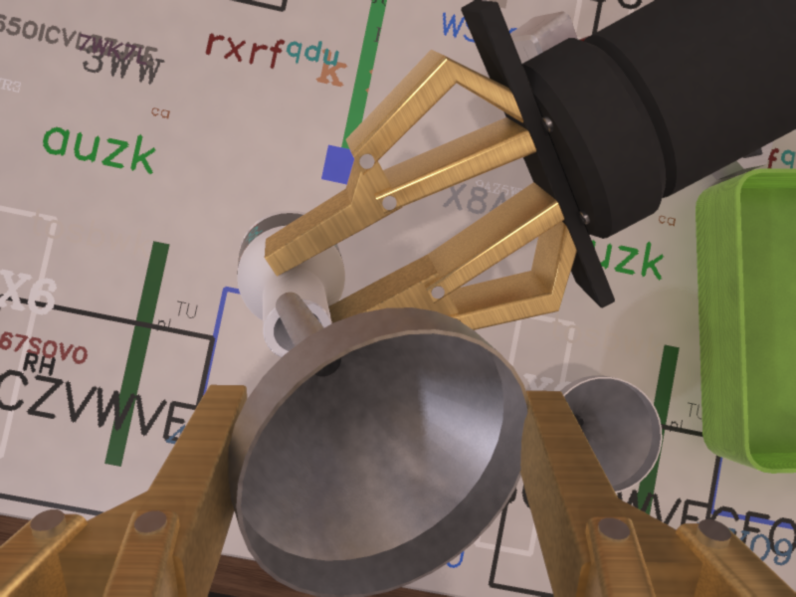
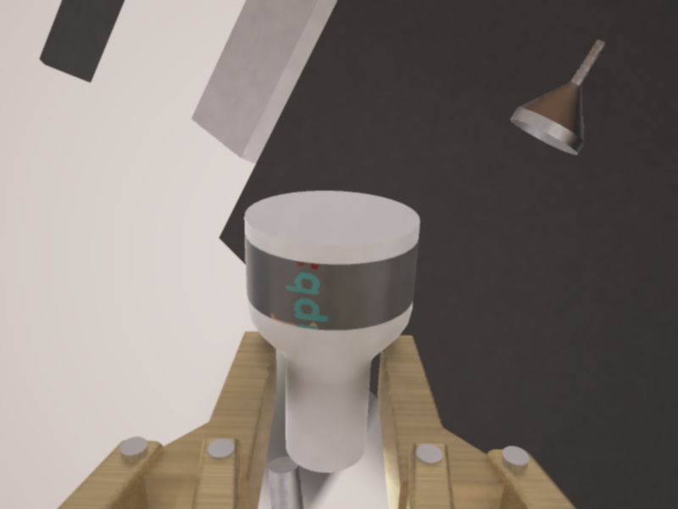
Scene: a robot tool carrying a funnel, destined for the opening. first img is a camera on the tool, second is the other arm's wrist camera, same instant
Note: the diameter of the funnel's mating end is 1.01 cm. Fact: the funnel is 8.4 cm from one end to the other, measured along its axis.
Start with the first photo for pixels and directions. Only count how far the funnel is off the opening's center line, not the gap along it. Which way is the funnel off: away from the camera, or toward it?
toward

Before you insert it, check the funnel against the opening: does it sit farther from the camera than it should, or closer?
Closer

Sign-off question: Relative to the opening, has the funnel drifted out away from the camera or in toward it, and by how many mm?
In toward the camera, 11.4 mm

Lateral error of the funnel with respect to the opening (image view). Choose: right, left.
Left

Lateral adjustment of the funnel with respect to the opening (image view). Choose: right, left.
Right

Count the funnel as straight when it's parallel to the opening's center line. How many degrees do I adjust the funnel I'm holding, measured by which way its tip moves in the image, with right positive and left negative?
12°
